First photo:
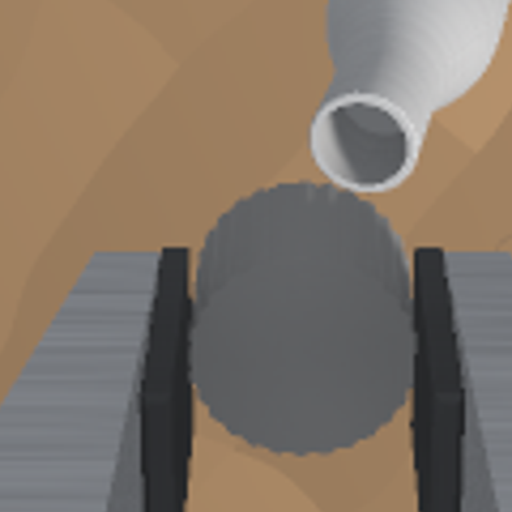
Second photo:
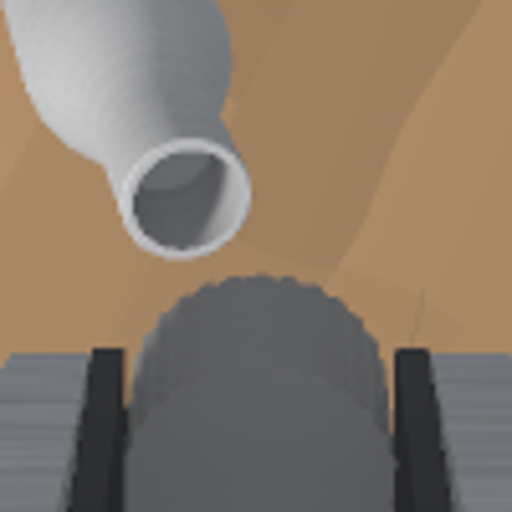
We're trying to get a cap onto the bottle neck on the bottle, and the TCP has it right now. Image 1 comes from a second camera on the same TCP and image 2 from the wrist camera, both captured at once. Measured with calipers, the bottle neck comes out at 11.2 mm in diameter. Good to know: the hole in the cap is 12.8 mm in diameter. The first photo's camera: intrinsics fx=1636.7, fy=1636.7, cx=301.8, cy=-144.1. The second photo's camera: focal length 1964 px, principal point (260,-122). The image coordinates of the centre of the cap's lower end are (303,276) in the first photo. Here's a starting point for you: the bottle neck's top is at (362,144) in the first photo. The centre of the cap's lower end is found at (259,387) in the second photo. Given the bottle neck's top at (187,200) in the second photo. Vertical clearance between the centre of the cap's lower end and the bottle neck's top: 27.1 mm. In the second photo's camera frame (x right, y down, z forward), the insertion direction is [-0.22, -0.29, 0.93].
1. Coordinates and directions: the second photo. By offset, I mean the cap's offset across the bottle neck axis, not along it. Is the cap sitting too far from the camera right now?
Yes
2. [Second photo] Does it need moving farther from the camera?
No.
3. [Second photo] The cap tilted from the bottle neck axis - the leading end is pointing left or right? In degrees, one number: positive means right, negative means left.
+12
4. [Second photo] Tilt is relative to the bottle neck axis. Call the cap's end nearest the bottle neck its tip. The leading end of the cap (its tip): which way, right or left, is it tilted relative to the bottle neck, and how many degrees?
Right, 12°
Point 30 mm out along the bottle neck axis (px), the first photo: (295,309)
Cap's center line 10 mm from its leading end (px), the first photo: (303,345)
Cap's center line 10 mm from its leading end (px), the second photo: (259,470)
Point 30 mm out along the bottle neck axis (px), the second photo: (268,392)
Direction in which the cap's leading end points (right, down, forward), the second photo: [0.00, -0.30, 0.95]
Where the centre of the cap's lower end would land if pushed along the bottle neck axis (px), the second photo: (188,215)
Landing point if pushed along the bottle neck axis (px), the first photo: (362,131)
